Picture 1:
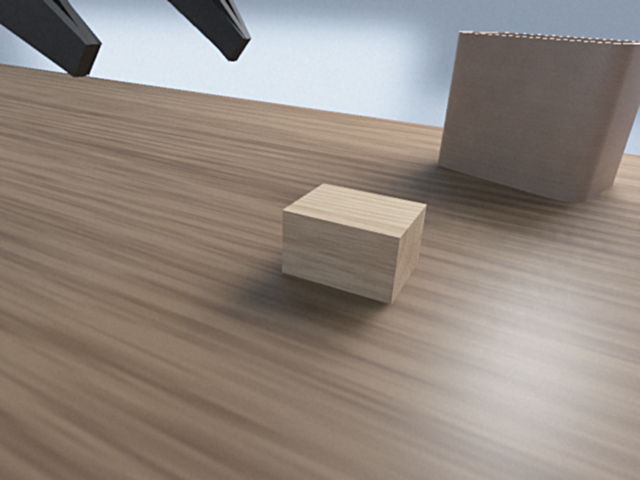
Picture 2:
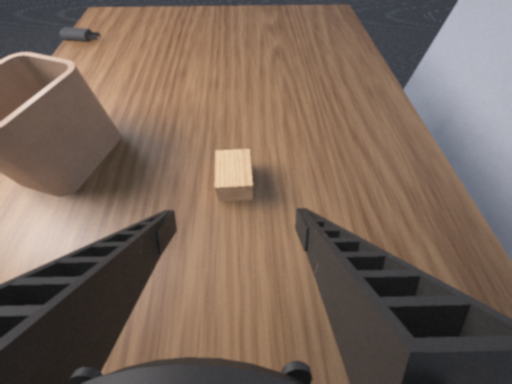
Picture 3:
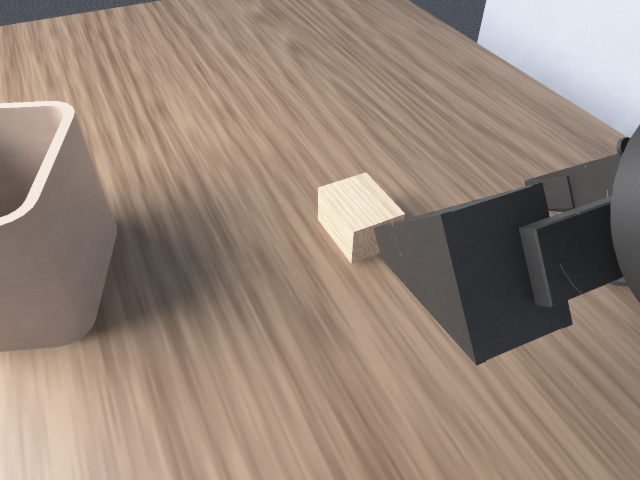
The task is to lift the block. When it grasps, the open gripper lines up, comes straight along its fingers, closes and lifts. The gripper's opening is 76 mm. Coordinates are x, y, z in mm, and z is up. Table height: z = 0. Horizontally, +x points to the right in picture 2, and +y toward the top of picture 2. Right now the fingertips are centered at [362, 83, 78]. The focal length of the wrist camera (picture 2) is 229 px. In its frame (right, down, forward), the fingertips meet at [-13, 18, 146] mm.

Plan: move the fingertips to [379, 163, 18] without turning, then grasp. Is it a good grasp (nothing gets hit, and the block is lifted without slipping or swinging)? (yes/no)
no
